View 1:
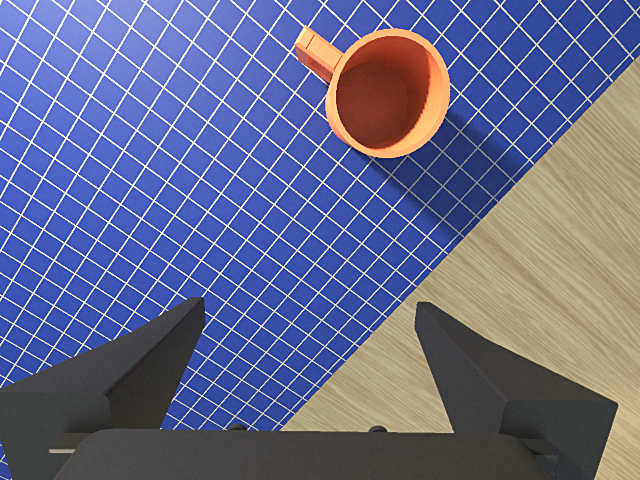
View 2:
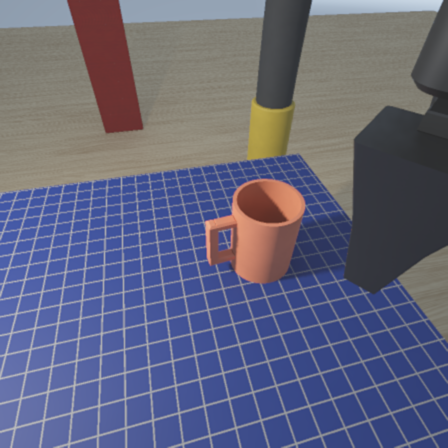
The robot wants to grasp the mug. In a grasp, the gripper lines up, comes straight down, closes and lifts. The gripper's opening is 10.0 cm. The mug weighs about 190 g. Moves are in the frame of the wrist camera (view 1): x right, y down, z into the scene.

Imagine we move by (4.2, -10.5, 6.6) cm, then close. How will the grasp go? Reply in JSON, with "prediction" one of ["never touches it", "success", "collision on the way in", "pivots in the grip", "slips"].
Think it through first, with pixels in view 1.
Open fingertips: (300, 130) and (452, 134)
Their height above the table: 6.4 cm
Way in: clear.
The fingers overlap it by 2.6 cm from their tips.
Width at the pads: 6.4 cm
Once gripped, the pads press on it about 20° from head-on.
Weight: about 190 g
Center of mass: (368, 96), 2.5 cm horizontally from the middle of where it's gripped
The pads can hold that.
Answer: {"prediction": "success"}

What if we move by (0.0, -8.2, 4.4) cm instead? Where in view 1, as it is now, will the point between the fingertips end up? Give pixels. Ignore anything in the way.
(312, 160)

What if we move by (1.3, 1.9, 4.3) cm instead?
(334, 330)
